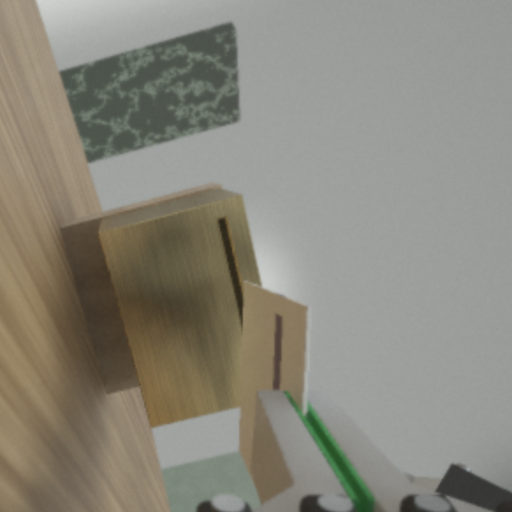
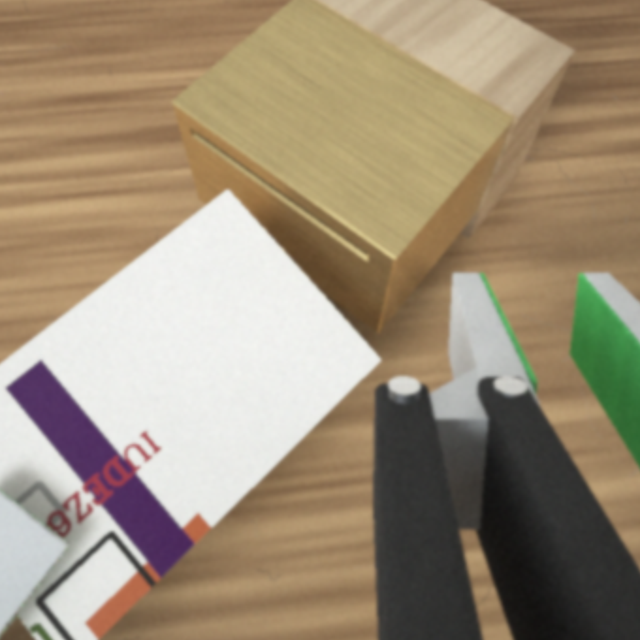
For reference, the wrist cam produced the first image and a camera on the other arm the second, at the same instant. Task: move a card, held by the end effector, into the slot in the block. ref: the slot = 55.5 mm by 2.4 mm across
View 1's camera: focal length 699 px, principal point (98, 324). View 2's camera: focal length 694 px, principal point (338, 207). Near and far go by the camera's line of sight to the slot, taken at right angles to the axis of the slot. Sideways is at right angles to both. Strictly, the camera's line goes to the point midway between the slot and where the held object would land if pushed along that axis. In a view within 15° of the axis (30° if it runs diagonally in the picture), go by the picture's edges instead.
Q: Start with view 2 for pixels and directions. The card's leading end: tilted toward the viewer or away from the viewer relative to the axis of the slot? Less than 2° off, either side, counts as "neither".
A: toward
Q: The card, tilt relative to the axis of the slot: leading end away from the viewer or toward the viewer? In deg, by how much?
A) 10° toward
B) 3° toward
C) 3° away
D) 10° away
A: B
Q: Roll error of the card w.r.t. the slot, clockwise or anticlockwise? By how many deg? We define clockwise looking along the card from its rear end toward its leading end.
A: clockwise, 15°
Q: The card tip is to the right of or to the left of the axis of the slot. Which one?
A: right
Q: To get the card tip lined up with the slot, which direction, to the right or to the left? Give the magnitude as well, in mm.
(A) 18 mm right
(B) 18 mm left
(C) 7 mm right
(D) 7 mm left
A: B
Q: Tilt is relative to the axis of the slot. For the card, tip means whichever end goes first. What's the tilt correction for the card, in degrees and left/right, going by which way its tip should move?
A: 6° left
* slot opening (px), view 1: (240, 302)
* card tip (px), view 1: (242, 366)
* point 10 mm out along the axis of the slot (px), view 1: (246, 308)
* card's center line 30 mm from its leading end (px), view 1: (257, 385)
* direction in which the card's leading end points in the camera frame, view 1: [0.07, -0.12, 0.99]
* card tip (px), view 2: (303, 273)
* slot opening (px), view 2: (275, 191)
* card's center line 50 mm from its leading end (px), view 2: (129, 424)
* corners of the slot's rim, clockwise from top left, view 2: (192, 130), (366, 253), (365, 258), (193, 135)
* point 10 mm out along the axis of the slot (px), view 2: (247, 219)
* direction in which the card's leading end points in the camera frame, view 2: [0.71, -0.60, 0.37]
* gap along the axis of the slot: 11 mm
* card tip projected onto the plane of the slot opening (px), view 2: (331, 242)
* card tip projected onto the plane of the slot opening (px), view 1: (237, 357)
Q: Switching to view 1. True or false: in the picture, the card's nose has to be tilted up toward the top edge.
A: True
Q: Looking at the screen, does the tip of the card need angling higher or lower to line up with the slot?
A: Higher
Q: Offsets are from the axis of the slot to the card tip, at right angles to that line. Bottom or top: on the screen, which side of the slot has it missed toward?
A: bottom
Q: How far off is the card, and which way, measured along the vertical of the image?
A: 18 mm toward the bottom
